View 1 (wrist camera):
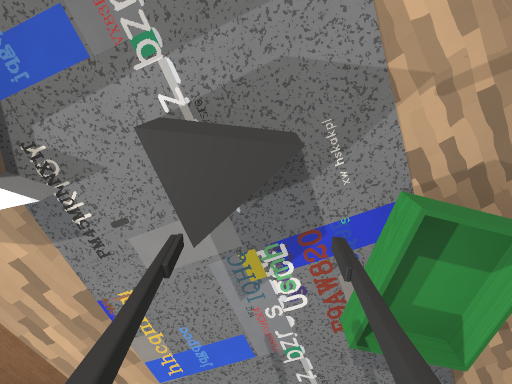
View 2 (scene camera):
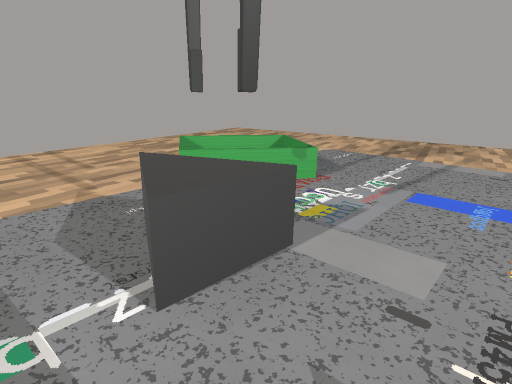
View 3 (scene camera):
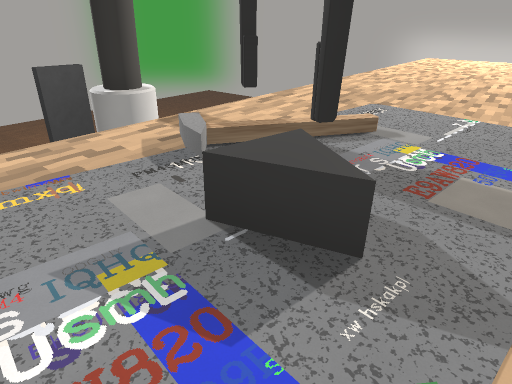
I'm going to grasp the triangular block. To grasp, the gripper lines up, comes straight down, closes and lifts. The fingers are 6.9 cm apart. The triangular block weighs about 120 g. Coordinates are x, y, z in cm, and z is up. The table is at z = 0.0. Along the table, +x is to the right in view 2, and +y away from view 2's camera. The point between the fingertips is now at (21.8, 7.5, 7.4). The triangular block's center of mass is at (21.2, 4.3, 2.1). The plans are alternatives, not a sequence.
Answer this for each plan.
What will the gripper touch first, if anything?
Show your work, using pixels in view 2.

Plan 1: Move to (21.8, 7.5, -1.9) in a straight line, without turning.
Path of the gripper's tip: (217, 92) to (219, 255)
Height above the table: 7.4 cm to -1.9 cm
After 3.3 cm, a finger hits the triangular block at (251, 167).
Answer: The triangular block

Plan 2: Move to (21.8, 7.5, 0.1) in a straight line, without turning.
Path of the gripper's tip: (217, 92) to (219, 223)
Height above the table: 7.4 cm to 0.1 cm
After 3.3 cm, a finger hits the triangular block at (251, 167).
Answer: The triangular block
